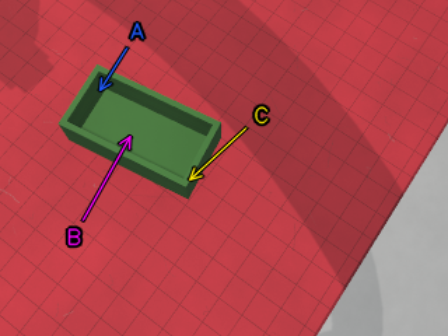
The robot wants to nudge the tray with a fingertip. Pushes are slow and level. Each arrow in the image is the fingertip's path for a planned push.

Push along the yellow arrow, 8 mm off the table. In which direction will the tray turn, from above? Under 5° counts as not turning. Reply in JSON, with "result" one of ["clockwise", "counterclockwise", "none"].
{"result": "clockwise"}
